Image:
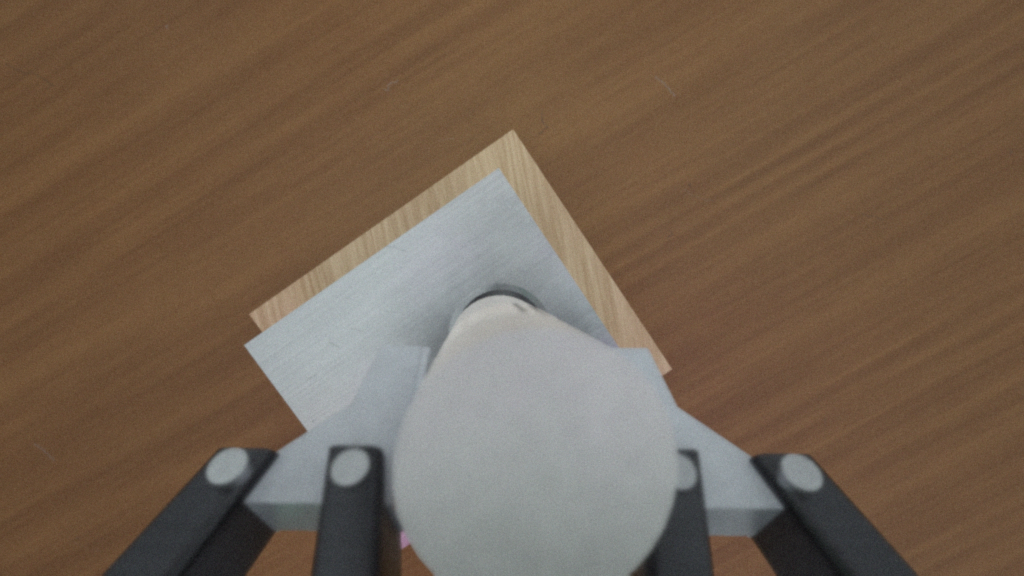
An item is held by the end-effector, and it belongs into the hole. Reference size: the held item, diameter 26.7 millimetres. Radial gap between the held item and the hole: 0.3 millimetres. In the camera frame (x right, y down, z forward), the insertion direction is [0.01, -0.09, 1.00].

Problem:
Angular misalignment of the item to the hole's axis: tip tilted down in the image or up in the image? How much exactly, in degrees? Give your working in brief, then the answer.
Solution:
Tip at (499, 344)
50 mm back along its center line: (513, 390)
If it were straight, that would be at (488, 410)
The difference has a component of 19.4 px up in the image
At about 6.1 px/mm, that's 19.4 / 6.1 = 3.2 mm
Its back end leans asin(3.2 / 50) = 4° that way, so its tip points down in the image
=> 4 deg down

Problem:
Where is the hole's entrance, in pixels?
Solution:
(500, 335)

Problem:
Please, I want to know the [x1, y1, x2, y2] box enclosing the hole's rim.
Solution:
[455, 290, 546, 380]

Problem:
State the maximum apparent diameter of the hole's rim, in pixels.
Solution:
91

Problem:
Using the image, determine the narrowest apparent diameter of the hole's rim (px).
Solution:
89

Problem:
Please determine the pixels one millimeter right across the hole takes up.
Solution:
3.4

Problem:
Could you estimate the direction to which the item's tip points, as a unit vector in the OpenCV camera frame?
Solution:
[-0.07, -0.02, 1.00]

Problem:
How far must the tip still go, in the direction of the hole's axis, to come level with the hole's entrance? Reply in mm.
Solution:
Hard to tell from nearly end-on: probably 6 to 21 mm. A look from the side would settle it.

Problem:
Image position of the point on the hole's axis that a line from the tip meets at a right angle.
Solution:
(499, 343)

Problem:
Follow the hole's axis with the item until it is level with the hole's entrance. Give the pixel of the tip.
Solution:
(500, 336)
